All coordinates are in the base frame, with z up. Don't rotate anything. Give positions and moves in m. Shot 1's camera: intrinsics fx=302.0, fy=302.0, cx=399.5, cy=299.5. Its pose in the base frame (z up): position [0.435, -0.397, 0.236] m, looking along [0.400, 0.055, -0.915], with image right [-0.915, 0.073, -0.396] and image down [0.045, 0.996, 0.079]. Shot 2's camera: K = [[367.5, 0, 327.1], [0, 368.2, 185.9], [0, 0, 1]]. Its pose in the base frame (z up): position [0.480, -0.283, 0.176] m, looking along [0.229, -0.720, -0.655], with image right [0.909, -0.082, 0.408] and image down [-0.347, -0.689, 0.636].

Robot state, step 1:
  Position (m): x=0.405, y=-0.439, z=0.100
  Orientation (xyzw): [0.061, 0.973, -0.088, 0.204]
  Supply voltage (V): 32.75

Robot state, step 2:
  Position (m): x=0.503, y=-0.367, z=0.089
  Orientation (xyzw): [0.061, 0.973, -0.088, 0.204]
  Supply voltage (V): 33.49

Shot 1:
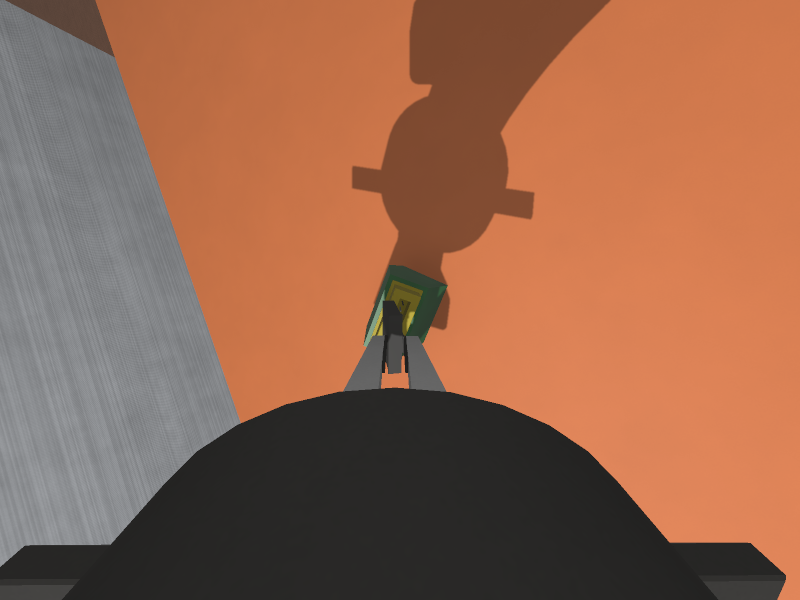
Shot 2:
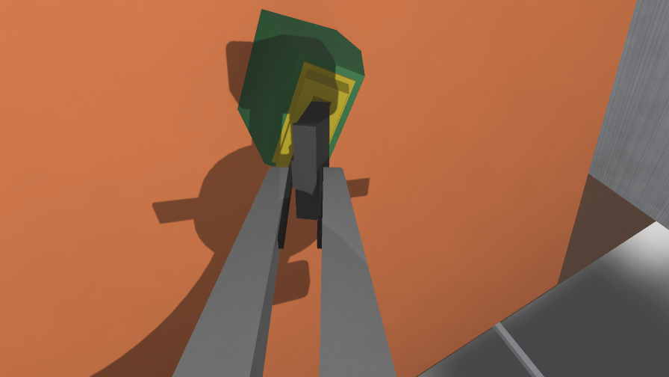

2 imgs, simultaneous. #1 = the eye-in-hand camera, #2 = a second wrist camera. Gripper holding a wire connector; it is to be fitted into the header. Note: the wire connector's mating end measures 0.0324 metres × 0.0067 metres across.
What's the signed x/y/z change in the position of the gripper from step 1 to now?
x=0.098, y=0.072, z=-0.011
